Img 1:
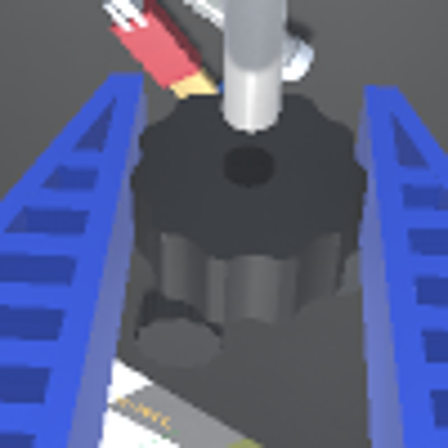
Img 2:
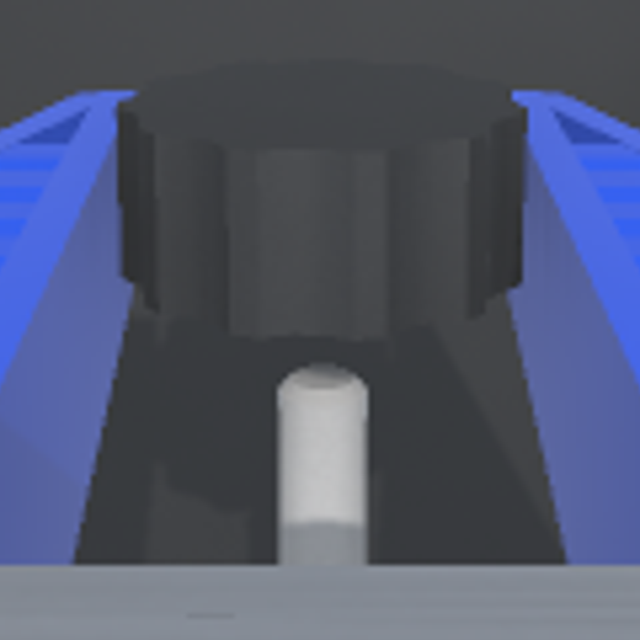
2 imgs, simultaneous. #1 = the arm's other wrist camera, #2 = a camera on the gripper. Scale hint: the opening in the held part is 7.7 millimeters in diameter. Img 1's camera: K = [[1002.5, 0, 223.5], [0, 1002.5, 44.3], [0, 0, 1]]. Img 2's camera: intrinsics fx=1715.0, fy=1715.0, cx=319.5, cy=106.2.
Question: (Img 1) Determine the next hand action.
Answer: It's lined up and straight, so push it straight on.
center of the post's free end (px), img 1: (250, 116)
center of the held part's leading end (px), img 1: (248, 165)
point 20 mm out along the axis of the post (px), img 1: (246, 214)
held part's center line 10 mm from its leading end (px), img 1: (246, 212)
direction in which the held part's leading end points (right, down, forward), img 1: [0.01, -0.75, -0.66]
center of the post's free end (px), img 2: (322, 377)
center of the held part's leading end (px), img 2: (322, 268)
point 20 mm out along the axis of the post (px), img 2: (322, 144)
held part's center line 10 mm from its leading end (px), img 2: (321, 150)
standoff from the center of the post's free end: 10 mm
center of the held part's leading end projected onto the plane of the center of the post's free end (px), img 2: (322, 377)
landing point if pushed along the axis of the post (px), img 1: (250, 116)
